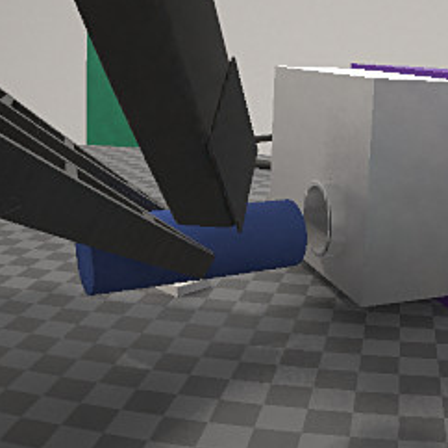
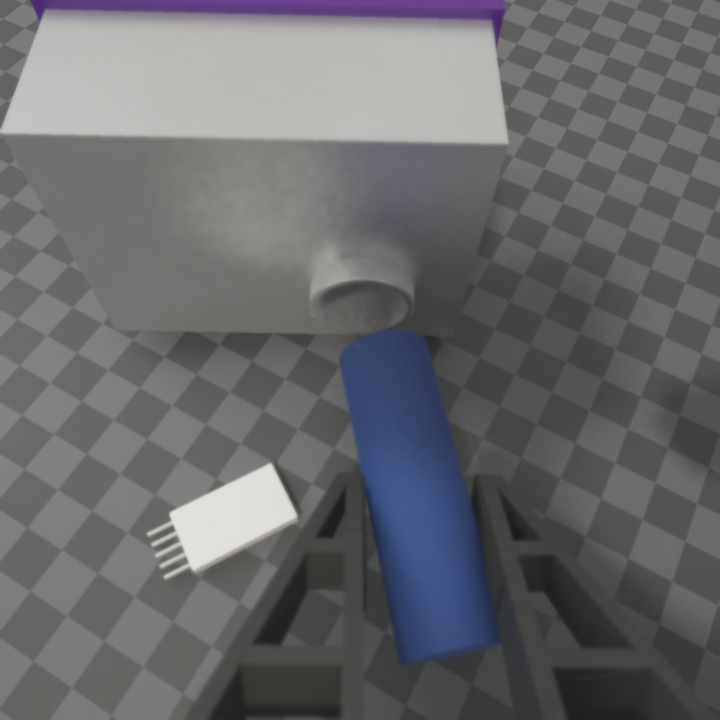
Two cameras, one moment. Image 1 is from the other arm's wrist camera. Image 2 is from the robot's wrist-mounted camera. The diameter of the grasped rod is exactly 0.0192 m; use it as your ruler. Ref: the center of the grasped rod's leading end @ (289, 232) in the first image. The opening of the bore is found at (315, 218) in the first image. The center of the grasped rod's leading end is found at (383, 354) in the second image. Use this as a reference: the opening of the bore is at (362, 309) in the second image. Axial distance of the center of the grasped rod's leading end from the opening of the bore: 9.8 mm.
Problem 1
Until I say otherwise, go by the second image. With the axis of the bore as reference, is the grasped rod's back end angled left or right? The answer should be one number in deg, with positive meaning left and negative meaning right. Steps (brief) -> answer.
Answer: Tip at (383, 354)
50 mm back along its center line: (440, 596)
If it were straight, that would be at (386, 601)
The difference has a component of 54.7 px right
At about 5.65 px/mm, that's 54.7 / 5.65 = 9.7 mm
Its back end leans asin(9.7 / 50) = 11° that way, so its tip points left
=> -11

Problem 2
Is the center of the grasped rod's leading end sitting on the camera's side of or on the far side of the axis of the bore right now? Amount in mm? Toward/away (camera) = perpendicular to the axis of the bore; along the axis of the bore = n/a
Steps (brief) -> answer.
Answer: The second image: tip at (383, 354), bore at (362, 309)
The first image: tip at (289, 232), bore at (315, 218)
Let g be the gap along the axis, d the offset away from the second image's camera, and s the offset to the right in the second image
s ≈ 4.6 mm
In the second image it looks 9.5 mm out along the axis: 0.84 g + 0.54 d - 0.01 s = 9.5
In the first image it looks 3.5 mm across the axis (down is positive): 0.97 d + 0.23 s = 3.5
Solving: g = 9.7 mm, d = 2.5 mm
=> Far side, 2.5 mm

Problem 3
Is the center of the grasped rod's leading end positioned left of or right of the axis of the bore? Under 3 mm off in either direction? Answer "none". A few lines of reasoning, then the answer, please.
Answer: Tip at (383, 354), bore at (362, 309)
Gap along the axis ≈ 9.8 mm
Pushed straight in, it lands at (382, 315)
Its miss has a component of 20.9 px right
Scale that way ≈ 4.58 px/mm
Offset = 20.9 / 4.58 = 4.6 mm
=> Right
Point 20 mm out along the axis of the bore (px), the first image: (250, 222)
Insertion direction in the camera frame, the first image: [0.89, -0.04, 0.46]
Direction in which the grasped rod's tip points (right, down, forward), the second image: [-0.19, -0.86, 0.47]
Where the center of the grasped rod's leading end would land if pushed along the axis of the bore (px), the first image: (321, 230)

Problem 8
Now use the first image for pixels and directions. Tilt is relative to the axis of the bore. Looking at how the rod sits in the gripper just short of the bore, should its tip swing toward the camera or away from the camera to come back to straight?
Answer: Its tip should swing 11° toward the camera.

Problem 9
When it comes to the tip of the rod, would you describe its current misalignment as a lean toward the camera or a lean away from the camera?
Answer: Away
